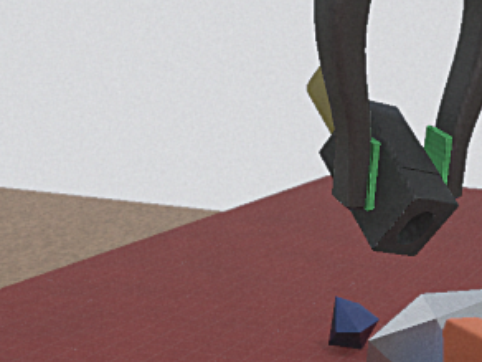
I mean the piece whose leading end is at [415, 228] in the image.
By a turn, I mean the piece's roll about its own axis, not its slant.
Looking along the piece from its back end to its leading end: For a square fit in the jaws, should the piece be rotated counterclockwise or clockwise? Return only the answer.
clockwise

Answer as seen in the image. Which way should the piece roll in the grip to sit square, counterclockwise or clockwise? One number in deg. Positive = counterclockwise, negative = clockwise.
19

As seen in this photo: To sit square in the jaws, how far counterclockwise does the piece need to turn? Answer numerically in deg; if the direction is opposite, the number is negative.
19

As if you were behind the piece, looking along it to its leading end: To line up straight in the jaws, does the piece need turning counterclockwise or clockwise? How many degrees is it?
19° clockwise
